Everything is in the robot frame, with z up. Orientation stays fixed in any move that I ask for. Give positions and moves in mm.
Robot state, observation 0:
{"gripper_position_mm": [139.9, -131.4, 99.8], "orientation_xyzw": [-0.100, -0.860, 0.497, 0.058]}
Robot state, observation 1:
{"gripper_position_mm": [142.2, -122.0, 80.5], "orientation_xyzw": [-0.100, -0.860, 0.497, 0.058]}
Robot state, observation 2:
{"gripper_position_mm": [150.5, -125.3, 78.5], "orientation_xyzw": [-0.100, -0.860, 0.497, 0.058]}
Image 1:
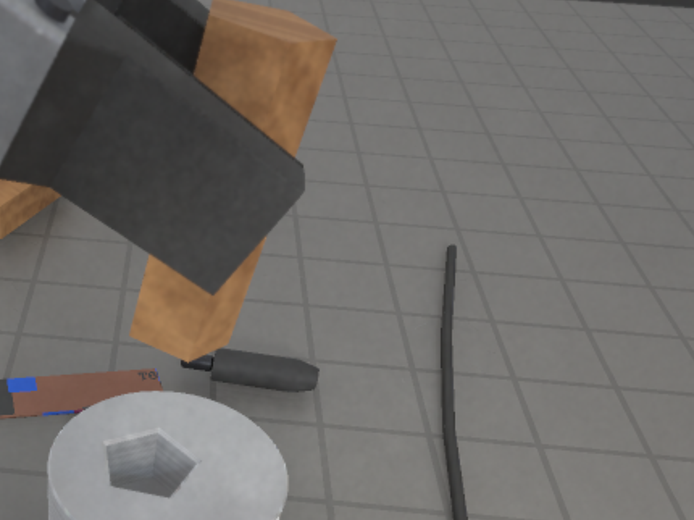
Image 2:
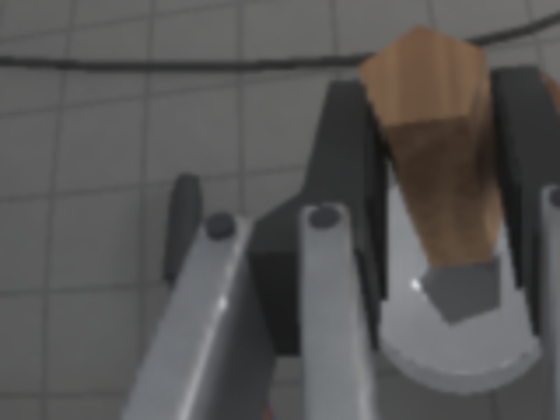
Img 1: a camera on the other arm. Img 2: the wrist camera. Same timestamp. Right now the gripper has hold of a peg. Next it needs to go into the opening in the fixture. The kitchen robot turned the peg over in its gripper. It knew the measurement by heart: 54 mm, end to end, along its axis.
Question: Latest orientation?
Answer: [-0.100, -0.860, 0.497, 0.058]
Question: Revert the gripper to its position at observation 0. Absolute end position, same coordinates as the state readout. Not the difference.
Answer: [139.9, -131.4, 99.8]
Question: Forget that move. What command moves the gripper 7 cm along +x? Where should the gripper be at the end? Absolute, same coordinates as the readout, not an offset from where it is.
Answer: [220.5, -125.3, 78.5]
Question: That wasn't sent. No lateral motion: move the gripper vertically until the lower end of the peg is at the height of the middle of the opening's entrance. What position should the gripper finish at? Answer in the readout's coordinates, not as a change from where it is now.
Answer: [150.5, -125.3, 42.1]
